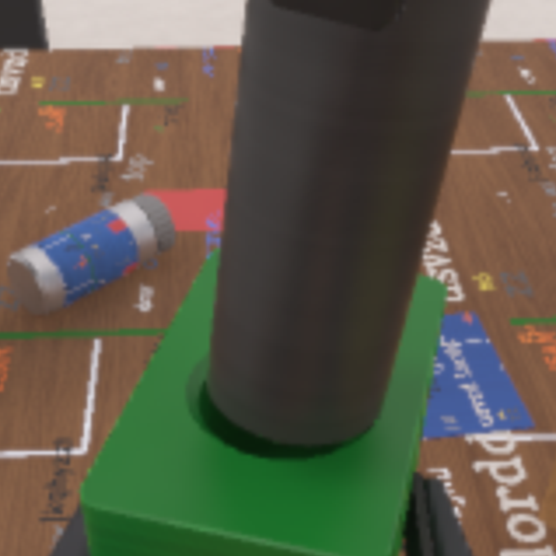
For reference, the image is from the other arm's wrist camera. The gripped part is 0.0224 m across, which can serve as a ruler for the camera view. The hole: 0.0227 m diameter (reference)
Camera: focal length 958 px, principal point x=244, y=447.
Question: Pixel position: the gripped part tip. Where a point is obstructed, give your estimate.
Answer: x=293, y=397

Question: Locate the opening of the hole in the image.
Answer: x=284, y=390

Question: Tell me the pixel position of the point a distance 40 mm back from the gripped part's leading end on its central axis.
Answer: x=351, y=81

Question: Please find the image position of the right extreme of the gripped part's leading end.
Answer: x=364, y=406

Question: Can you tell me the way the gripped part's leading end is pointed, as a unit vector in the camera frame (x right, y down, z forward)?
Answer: [-0.11, 0.74, 0.66]

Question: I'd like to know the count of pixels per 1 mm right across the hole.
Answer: 7.7

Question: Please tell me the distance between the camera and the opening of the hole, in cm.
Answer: 12.5 cm

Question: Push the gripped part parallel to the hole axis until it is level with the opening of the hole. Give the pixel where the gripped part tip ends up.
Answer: x=292, y=411

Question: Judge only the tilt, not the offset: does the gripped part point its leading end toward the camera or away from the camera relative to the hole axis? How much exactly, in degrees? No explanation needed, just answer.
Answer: Toward, 2.7 deg

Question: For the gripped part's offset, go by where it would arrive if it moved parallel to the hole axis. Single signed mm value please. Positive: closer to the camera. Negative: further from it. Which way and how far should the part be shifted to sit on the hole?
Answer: -4

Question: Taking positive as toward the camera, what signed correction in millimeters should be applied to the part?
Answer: -4 mm

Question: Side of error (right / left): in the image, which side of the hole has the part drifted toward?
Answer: Right

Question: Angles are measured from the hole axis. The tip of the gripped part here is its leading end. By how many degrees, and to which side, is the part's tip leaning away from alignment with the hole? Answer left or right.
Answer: 6.1 degrees, left
